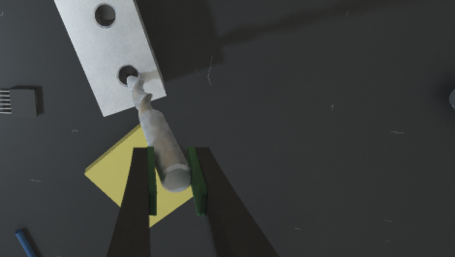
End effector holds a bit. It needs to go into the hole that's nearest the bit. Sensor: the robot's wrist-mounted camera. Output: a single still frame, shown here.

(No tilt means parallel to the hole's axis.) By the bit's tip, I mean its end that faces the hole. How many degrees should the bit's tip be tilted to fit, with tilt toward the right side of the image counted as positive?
8°

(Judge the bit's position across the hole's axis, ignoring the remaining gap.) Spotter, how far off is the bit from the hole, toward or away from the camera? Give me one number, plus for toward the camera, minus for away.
-1 mm

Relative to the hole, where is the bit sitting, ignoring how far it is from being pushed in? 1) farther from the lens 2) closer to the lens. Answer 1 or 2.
1

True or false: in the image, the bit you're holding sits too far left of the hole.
False

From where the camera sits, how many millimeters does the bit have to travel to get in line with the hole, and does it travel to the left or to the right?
3 mm, to the left

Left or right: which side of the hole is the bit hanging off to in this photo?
right
